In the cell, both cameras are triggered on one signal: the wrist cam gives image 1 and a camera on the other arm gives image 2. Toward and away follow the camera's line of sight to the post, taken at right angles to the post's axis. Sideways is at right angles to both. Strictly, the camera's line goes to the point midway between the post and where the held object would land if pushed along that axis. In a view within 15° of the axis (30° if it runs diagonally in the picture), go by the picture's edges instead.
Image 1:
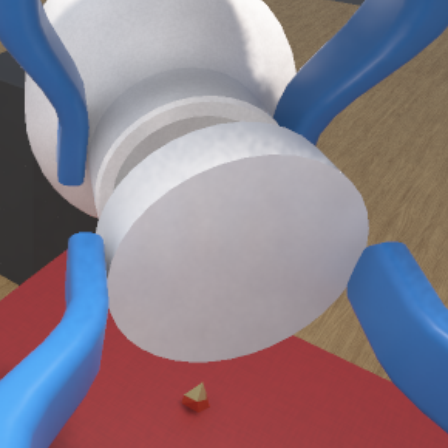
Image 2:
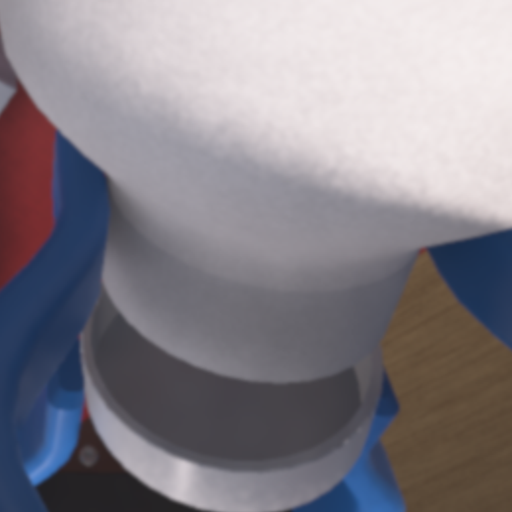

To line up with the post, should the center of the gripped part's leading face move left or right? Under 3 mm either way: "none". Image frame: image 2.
none

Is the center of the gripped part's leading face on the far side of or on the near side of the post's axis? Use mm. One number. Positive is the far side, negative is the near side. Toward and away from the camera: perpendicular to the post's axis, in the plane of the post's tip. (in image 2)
0.5

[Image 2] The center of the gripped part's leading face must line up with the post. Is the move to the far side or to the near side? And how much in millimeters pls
Near side, 0.5 mm

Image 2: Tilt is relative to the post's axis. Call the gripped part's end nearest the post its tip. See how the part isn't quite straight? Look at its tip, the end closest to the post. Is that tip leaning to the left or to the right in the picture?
Left

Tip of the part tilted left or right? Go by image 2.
Left

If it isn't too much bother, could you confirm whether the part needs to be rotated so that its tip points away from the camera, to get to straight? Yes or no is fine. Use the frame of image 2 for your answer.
Yes

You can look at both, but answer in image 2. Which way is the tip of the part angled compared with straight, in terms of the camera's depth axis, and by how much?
Toward the camera, 4°

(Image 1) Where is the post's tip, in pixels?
(194, 192)

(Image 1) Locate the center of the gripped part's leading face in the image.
(213, 233)

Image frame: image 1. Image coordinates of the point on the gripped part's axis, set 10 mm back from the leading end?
(230, 261)

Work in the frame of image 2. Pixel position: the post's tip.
(239, 271)

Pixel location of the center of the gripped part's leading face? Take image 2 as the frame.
(225, 336)

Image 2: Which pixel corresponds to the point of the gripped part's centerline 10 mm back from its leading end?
(222, 369)

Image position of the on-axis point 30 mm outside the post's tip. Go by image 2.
(212, 383)

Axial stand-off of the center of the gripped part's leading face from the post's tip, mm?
16.8 mm

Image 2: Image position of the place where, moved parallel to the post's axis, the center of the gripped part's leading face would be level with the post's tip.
(241, 269)

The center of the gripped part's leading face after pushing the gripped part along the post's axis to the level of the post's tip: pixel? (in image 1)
(196, 193)

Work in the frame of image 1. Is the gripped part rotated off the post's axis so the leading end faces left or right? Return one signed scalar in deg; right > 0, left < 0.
-4
